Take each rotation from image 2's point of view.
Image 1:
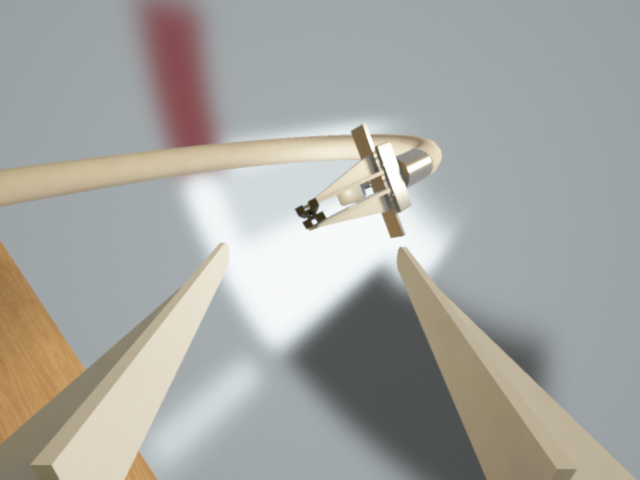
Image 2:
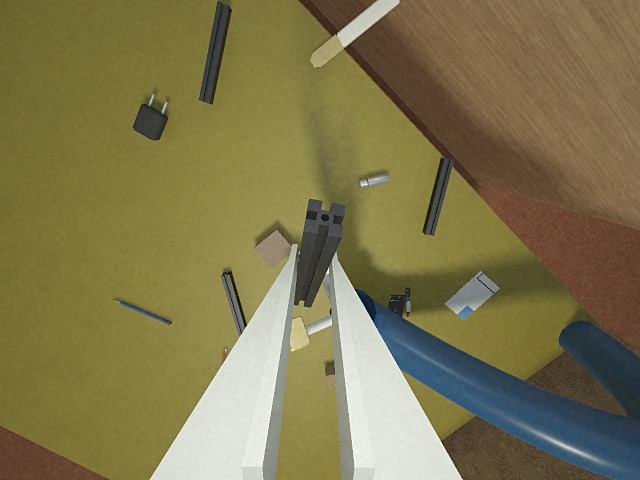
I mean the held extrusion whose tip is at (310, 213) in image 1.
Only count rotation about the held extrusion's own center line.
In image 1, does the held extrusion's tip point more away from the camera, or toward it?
Toward
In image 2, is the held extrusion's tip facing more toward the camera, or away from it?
Away
